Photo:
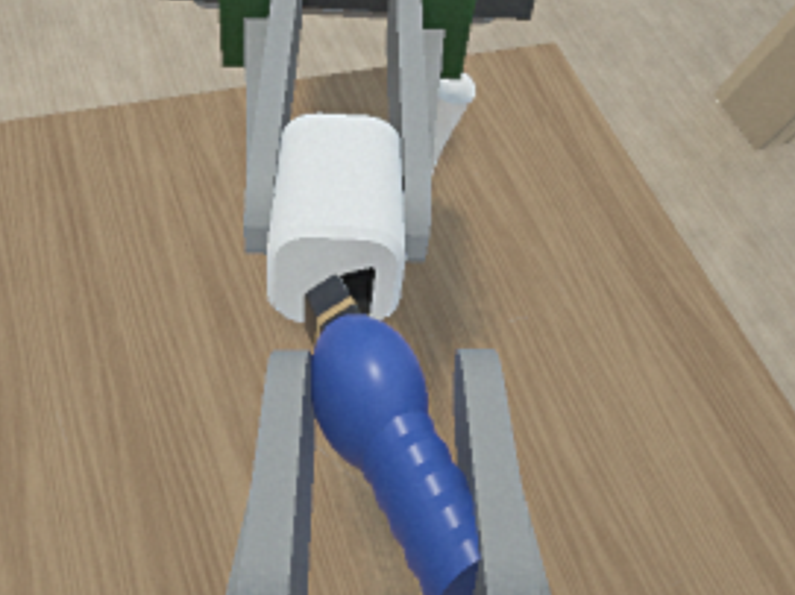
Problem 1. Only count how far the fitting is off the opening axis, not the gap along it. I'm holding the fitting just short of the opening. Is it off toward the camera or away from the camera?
It's off toward the camera.

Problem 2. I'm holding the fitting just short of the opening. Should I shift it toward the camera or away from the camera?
I should shift it away from the camera.

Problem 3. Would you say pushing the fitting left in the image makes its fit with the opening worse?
Yes

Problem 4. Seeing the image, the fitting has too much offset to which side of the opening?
The left

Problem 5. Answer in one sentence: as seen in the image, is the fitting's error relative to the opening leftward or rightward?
Its error is leftward.

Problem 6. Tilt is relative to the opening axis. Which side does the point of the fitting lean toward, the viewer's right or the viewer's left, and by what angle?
The viewer's left, 26°

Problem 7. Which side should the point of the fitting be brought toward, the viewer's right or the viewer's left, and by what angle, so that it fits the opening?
The viewer's right, 26°
